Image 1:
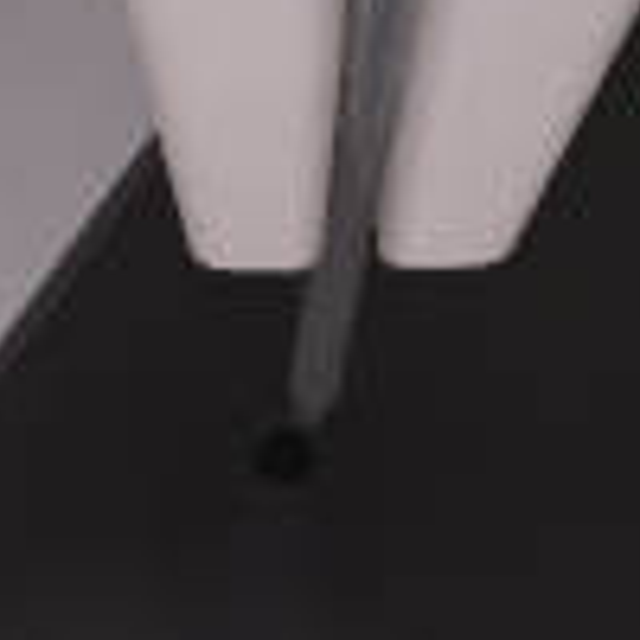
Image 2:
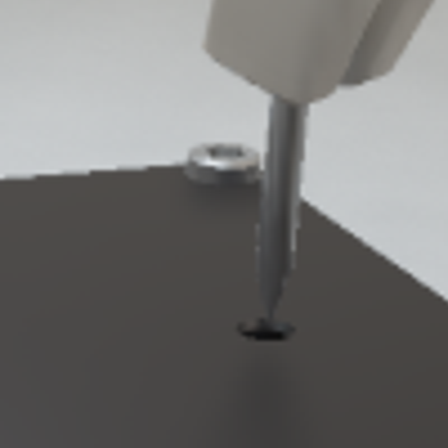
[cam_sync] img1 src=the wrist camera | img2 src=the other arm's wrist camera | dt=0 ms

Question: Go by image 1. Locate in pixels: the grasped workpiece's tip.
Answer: [306, 426]
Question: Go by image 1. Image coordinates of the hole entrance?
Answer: [288, 448]
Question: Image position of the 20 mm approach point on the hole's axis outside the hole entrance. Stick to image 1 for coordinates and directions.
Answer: [346, 211]
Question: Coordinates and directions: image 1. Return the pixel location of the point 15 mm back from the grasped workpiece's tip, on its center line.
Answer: [339, 252]
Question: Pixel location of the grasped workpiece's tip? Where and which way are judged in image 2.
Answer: [268, 319]
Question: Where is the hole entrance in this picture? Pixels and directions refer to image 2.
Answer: [266, 329]
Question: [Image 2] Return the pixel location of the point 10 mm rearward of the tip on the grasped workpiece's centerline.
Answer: [282, 180]
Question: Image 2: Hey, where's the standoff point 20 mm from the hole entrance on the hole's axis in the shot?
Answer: [286, 50]
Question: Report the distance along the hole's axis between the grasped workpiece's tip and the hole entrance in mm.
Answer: 1.2 mm
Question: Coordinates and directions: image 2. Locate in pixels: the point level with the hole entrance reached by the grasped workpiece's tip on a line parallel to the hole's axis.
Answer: [267, 335]
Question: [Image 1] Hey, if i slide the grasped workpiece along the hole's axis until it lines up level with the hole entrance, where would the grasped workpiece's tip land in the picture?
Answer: [303, 437]
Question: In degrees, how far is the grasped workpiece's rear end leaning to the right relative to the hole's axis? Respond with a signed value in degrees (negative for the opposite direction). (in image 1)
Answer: -2
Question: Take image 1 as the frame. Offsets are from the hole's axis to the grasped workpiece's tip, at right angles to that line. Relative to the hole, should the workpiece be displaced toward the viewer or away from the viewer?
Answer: Toward the viewer
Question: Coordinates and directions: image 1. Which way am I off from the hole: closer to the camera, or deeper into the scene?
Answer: Deeper into the scene.
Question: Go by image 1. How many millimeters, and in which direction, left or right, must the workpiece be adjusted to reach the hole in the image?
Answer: 0.7 mm, left
